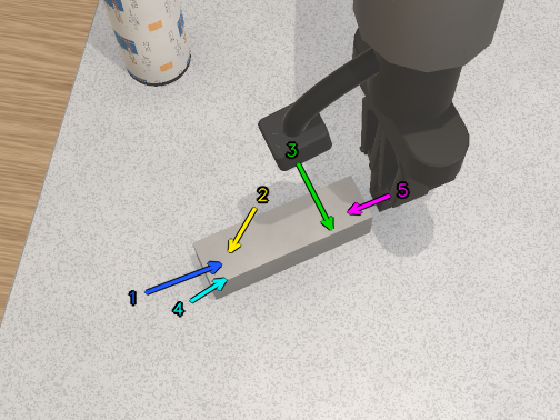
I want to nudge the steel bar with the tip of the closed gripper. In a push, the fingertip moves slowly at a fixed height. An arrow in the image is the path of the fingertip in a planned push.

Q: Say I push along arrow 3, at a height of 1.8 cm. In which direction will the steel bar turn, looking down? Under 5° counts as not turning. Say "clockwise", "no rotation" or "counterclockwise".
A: clockwise
